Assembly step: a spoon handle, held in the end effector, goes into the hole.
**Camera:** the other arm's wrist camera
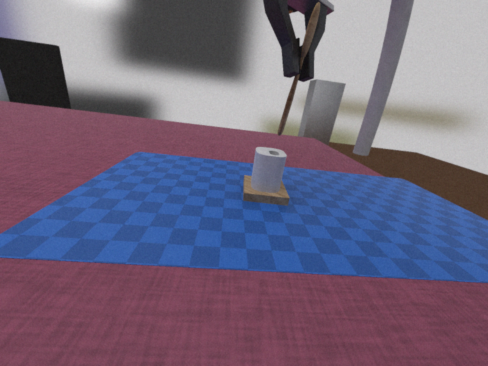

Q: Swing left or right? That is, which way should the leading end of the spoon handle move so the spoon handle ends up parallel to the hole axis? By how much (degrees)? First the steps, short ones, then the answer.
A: Leading end at (279, 135)
50 mm back along its center line: (293, 86)
If it were straight, that would be at (288, 85)
The difference has a component of 5.3 px right
At about 1.0 px/mm, that's 5.3 / 1.0 = 5.3 mm
Its back end leans asin(5.3 / 50) = 6° that way, so its leading end points left
Answer: right, 6 degrees

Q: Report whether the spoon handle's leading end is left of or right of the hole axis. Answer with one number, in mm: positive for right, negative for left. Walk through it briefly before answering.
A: Leading end at (279, 135), hole at (274, 152)
Gap along the axis ≈ 20.9 mm
Pushed straight in, it lands at (275, 153)
Its miss has a component of 1.9 px right
Scale that way ≈ 0.88 px/mm
Offset = 1.9 / 0.88 = 2.2 mm
Answer: +2.2
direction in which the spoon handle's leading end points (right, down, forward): [-0.21, 0.86, 0.46]
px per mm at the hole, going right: 0.9
